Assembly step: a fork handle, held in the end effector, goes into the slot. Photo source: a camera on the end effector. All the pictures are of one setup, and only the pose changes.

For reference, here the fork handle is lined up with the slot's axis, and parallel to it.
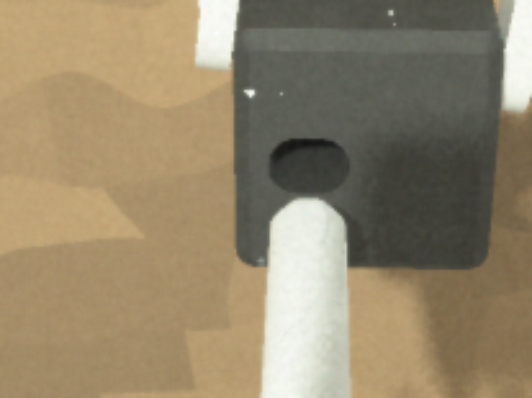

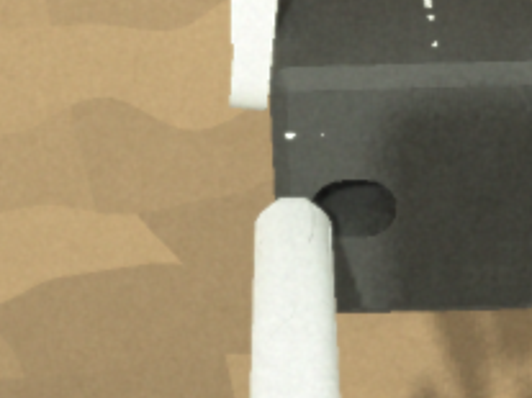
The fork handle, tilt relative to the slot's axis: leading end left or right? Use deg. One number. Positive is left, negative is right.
+1.2
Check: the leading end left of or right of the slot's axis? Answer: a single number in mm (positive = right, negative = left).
-7
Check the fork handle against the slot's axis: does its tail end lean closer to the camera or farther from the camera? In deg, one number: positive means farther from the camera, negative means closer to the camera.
+0.2
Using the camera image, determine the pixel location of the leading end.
(292, 211)
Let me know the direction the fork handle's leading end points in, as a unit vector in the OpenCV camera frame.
[-0.02, -0.53, 0.85]

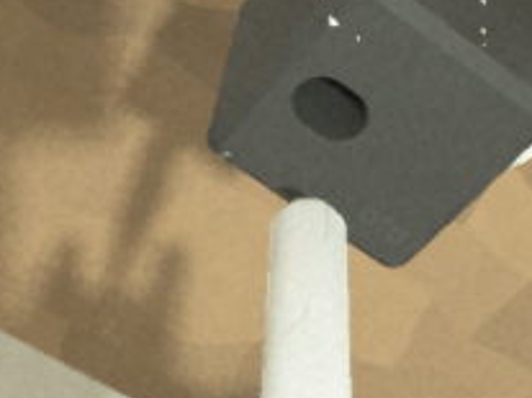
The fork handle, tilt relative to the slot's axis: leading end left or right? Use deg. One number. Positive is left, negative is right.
+3.9
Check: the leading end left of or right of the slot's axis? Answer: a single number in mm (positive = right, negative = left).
-1
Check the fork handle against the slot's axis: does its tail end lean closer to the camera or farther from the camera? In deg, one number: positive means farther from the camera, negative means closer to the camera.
-6.0
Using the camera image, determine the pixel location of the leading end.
(308, 212)
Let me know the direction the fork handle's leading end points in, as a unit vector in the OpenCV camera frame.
[0.00, -0.53, 0.85]

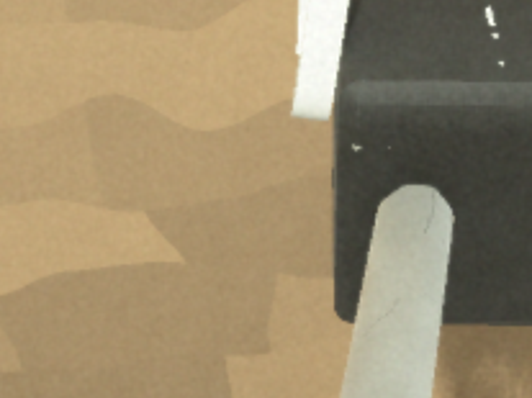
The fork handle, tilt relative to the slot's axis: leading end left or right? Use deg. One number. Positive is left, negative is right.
-8.0
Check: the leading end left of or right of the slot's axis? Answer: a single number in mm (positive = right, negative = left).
+1
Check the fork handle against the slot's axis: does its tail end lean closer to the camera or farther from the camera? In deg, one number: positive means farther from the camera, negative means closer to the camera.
+1.2
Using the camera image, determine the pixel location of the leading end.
(417, 199)
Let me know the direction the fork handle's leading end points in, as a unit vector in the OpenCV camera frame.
[0.13, -0.56, 0.82]

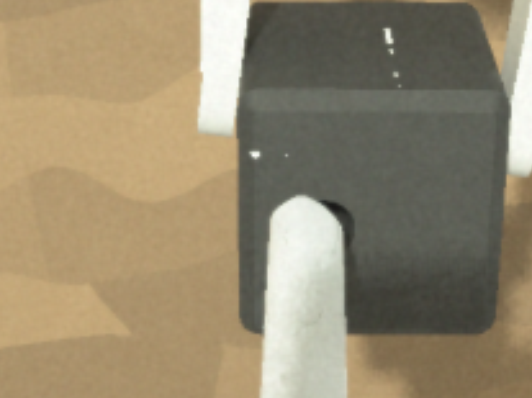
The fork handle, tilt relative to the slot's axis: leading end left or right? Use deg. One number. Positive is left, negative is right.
-1.2
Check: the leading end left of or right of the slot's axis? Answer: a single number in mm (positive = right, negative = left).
-1
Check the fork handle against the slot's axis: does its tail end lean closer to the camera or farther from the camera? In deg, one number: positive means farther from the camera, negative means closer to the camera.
+4.2
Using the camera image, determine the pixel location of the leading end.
(306, 212)
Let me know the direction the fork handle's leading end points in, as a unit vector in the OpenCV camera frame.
[0.00, -0.53, 0.85]

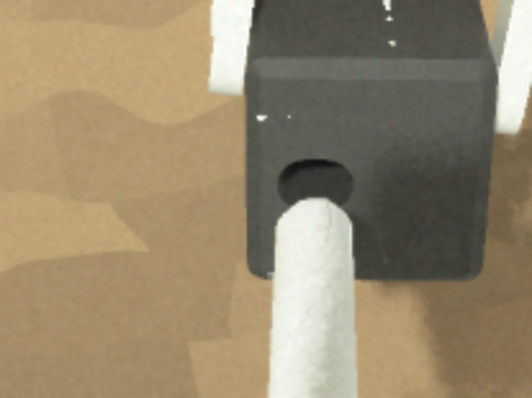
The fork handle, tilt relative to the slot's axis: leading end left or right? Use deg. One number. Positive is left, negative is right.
-0.3
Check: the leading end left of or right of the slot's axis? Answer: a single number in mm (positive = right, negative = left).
0
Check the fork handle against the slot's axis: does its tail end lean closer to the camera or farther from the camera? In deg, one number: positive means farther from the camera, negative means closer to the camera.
+0.4
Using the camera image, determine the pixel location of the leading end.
(314, 213)
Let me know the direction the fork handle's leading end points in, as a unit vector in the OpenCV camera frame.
[0.00, -0.53, 0.85]

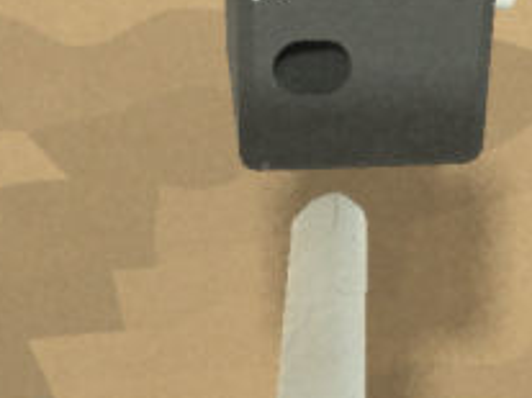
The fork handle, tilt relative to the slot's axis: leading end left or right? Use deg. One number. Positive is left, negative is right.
-7.2
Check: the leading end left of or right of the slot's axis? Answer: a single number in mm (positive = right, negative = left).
-2
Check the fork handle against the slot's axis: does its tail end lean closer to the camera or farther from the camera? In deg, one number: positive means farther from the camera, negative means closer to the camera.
-2.5
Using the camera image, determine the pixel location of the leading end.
(329, 209)
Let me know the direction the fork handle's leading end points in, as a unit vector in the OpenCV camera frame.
[0.03, -0.54, 0.84]

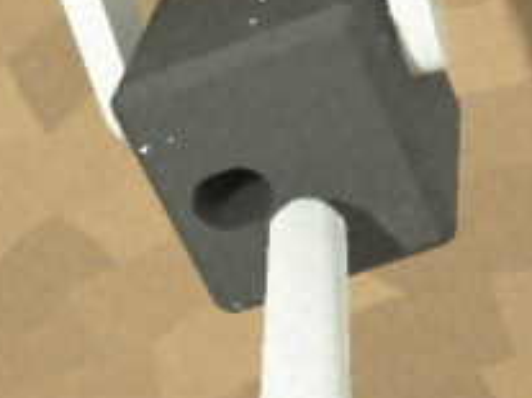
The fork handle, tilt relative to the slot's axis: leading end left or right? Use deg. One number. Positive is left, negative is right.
+5.4
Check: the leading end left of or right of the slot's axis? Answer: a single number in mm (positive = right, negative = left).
+9
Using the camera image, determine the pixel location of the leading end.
(308, 212)
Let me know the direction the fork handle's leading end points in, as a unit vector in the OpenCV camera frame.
[0.00, -0.53, 0.85]
